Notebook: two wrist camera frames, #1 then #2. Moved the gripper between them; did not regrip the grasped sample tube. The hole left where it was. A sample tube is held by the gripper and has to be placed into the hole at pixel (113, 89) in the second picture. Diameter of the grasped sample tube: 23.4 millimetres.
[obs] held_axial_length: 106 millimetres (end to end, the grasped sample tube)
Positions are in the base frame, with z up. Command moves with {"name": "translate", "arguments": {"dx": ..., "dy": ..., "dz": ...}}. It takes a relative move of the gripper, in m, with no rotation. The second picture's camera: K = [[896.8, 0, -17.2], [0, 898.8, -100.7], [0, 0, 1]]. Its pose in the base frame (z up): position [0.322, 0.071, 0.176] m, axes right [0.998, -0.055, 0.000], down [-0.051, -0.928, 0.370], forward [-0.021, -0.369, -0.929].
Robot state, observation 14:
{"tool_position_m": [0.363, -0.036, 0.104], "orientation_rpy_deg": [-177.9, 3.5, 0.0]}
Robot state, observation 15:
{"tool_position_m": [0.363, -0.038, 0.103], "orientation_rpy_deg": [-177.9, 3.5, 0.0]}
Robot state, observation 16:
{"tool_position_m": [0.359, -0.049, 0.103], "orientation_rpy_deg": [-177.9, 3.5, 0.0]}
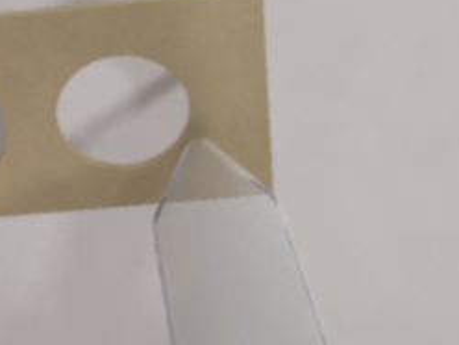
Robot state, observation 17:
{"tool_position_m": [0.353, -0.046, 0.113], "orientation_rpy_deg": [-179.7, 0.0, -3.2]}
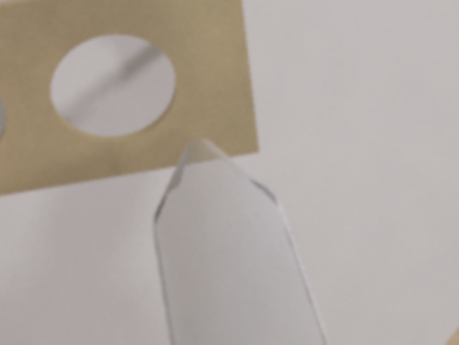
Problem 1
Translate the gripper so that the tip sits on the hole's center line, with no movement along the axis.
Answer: {"name": "translate", "arguments": {"dx": -0.015, "dy": 0.005, "dz": 0.000}}
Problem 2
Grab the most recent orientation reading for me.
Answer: [-179.7, 0.0, -3.2]
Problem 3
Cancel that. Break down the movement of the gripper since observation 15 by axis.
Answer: [-0.010, -0.008, 0.010]
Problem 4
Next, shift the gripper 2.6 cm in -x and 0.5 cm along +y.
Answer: {"name": "translate", "arguments": {"dx": -0.026, "dy": 0.005, "dz": 0.000}}
